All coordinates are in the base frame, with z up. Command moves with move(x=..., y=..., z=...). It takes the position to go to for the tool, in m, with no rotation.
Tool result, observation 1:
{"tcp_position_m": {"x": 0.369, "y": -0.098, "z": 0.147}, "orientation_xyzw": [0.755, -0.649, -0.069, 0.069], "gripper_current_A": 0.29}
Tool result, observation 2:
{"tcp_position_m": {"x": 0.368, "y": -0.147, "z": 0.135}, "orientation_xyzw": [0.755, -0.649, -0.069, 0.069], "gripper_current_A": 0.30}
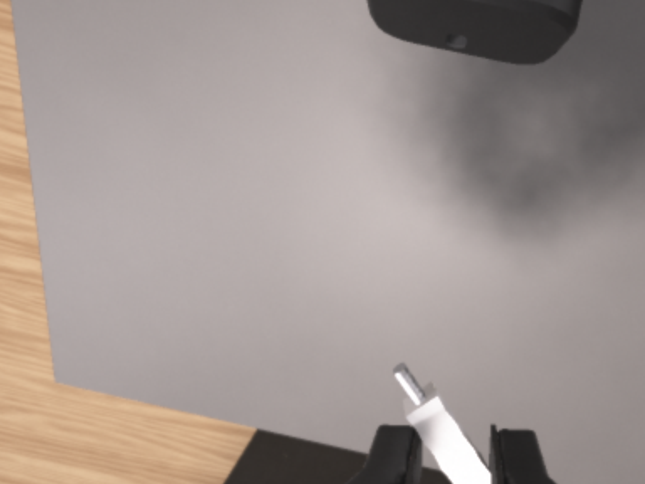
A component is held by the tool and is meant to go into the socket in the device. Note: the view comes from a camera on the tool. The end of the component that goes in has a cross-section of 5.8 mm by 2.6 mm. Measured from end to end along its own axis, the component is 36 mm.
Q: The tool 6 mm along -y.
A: move(x=0.368, y=-0.153, z=0.135)
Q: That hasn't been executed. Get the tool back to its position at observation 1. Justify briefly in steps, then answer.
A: Now at {"x": 0.368, "y": -0.147, "z": 0.135}
Move by {"x": 0.001, "y": 0.049, "z": 0.012}
x: 0.368 + 0.001 = 0.369
y: -0.147 + 0.049 = -0.098
z: 0.135 + 0.012 = 0.147
Answer: move(x=0.369, y=-0.098, z=0.147)
